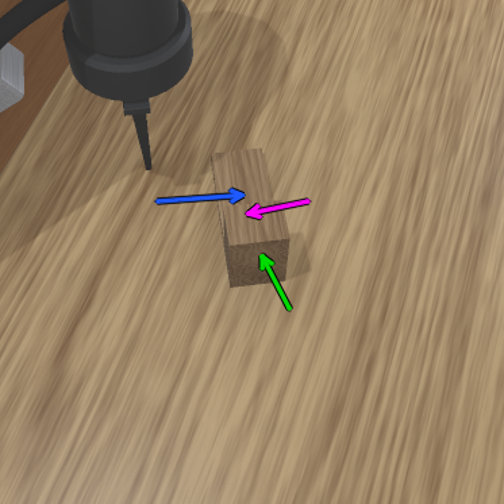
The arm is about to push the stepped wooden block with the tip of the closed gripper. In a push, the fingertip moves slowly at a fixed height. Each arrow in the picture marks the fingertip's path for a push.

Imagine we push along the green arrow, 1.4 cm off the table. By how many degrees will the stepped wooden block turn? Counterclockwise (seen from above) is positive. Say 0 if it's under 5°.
0
